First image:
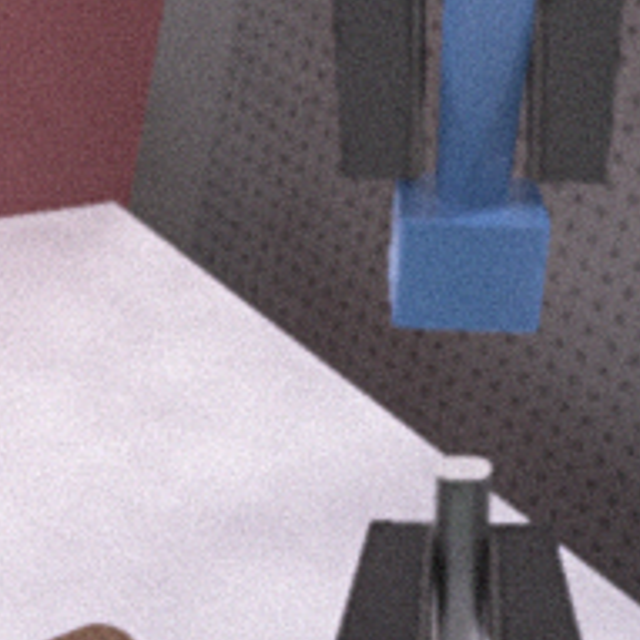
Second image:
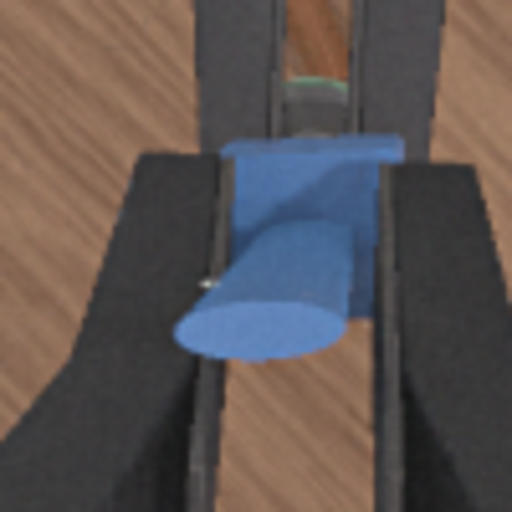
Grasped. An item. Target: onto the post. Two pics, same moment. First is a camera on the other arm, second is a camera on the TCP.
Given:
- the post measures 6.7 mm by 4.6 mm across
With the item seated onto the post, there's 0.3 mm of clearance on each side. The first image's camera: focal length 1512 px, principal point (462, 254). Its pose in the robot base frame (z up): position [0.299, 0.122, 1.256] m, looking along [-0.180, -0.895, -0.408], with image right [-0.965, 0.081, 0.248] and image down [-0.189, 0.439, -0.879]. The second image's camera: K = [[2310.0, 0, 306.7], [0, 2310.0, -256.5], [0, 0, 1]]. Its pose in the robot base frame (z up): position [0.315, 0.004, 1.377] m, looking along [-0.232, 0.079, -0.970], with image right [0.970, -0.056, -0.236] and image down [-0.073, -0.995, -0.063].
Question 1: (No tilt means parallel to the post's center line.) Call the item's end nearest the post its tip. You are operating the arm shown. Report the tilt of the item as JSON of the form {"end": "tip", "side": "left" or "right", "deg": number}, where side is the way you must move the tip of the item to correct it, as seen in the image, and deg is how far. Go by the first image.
{"end": "tip", "side": "right", "deg": 4}

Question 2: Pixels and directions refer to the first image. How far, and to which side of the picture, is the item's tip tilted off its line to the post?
4° to the left

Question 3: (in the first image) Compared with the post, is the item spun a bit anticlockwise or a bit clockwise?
anticlockwise

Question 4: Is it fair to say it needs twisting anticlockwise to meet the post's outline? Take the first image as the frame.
No

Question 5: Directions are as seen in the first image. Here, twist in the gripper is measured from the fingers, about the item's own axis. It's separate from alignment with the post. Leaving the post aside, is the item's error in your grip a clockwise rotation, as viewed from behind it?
No

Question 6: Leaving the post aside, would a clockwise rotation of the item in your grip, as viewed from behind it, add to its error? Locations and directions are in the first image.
No

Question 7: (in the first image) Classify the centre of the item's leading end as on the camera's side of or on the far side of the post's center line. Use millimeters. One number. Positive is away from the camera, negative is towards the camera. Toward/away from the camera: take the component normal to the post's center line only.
-2

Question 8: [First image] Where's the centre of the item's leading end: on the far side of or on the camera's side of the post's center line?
camera's side

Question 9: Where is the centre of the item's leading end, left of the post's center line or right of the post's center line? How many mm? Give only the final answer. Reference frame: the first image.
0 mm
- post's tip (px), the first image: (462, 468)
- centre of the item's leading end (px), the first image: (461, 302)
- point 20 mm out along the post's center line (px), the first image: (465, 314)
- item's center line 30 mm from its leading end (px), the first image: (487, 33)
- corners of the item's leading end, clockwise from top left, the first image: (388, 272), (524, 278), (539, 335), (392, 329)
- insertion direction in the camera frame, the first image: [-0.02, 0.90, 0.44]
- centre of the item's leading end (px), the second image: (318, 216)
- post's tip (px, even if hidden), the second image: (312, 203)
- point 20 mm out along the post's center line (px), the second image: (312, 231)
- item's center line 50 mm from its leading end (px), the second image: (263, 323)
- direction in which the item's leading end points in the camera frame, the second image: [0.07, 0.07, 0.99]
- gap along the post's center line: 22 mm
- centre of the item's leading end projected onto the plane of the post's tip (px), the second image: (317, 186)
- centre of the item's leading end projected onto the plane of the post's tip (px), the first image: (458, 475)
